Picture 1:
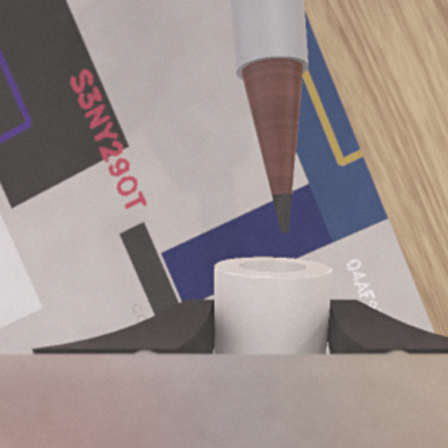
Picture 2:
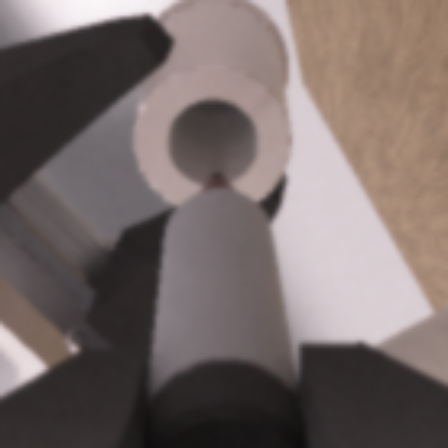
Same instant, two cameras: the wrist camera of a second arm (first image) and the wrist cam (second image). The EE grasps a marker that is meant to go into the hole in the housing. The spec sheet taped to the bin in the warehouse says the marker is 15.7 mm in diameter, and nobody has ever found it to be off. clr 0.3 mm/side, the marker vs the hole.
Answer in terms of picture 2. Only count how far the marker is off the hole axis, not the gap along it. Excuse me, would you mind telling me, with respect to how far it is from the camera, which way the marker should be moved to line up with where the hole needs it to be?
Nearer the camera

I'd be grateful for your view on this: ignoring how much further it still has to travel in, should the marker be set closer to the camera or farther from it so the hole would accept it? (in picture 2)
closer

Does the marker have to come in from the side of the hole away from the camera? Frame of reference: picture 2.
Yes

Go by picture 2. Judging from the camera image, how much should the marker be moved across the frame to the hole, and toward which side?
0.8 mm toward the left

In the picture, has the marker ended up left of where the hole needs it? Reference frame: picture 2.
No

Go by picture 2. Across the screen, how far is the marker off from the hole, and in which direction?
0.8 mm to the right

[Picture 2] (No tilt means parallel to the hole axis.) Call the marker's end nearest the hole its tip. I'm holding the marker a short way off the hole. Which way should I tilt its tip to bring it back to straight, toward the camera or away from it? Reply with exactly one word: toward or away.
toward

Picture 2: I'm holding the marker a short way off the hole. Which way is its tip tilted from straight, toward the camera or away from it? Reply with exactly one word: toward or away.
away
